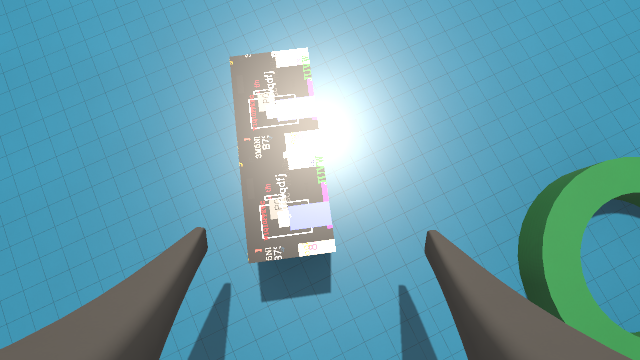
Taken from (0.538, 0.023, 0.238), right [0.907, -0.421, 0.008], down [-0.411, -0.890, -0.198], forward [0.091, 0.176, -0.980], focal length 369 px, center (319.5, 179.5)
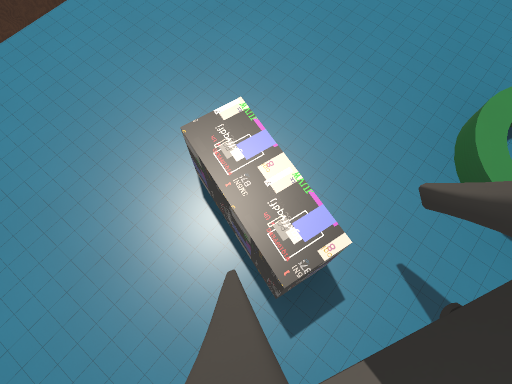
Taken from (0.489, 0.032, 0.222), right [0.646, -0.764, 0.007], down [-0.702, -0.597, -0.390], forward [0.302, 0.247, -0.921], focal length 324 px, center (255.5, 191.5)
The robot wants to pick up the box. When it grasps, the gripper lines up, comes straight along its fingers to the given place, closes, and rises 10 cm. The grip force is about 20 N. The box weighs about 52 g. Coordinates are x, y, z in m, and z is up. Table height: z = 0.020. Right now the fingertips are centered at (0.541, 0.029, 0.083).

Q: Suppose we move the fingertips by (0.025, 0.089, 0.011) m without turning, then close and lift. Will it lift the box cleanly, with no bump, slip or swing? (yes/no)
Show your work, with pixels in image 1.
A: Open fingertips: (178, 26) and (387, 29)
Their height above the table: 0.074 m
Way in: clear.
Between the pads: nothing. They close 0.025 m to the side of it.
Answer: no

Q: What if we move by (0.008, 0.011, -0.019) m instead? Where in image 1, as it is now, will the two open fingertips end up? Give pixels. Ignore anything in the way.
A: (225, 210) and (417, 213)

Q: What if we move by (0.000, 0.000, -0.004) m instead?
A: (209, 238) and (423, 241)
